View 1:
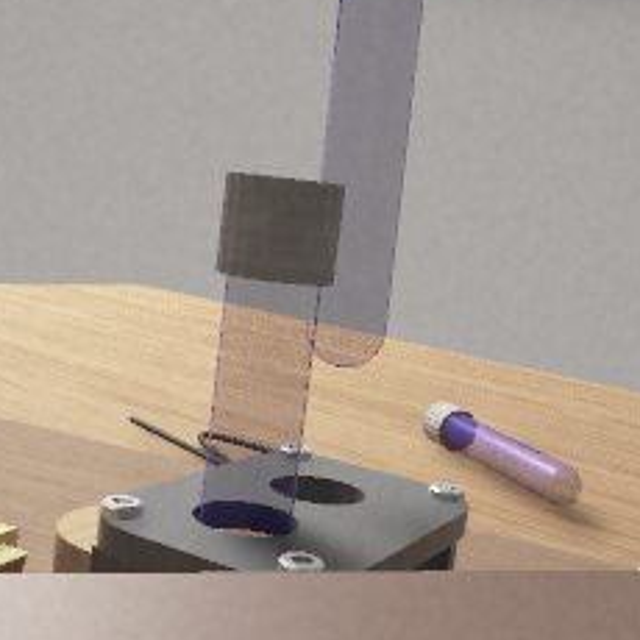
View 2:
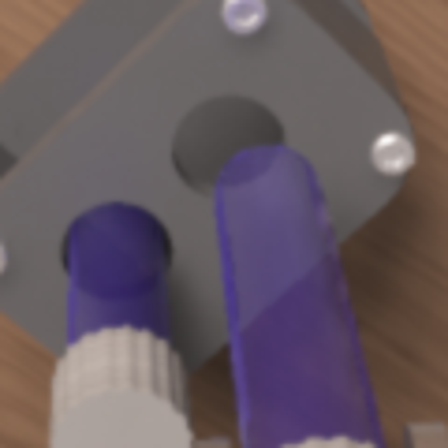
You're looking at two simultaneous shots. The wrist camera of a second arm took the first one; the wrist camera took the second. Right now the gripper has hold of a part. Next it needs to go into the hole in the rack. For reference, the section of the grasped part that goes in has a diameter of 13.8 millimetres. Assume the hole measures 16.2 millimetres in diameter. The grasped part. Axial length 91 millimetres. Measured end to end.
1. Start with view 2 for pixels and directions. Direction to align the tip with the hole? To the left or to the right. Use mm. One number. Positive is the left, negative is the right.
4.1
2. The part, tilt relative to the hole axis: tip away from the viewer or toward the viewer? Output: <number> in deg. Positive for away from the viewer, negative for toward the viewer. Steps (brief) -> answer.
Tip at [264, 177]
50 mm back along its center line: [299, 371]
If it were straight, that would be at [304, 382]
The difference has a component of 11.8 px toward the viewer
At about 8.06 px/mm, that's 11.8 / 8.06 = 1.5 mm
Its tail end leans asin(1.5 / 50) = 2° that way, so its tip points away from the viewer
So: 2
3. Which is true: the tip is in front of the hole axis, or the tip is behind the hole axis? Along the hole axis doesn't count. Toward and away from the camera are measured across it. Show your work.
View 2: tip at [264, 177], hole at [229, 148]
View 1: tip at [341, 366], hole at [317, 489]
Let g be the gap along the axis, d the offset away from view 2's camera, and s the offset to the right in view 2
s ≈ 4.1 mm
In view 2 it looks 4.4 mm out along the axis: 0.42 g + 0.91 d - 0.02 s = 4.4
In view 1 it looks 21.2 mm out along the axis: 0.96 g - 0.24 d + 0.13 s = 21.2
Solving: g = 20.4 mm, d = -4.5 mm
So: in front
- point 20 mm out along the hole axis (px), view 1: [332, 373]
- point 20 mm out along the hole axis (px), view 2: [239, 212]
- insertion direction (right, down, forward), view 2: [-0.05, -0.52, 0.85]
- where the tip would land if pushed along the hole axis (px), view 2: [252, 114]
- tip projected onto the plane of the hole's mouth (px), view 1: [326, 481]
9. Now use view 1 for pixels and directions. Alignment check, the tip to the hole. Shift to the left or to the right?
left
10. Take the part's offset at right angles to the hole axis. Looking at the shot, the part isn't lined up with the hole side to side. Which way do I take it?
Left
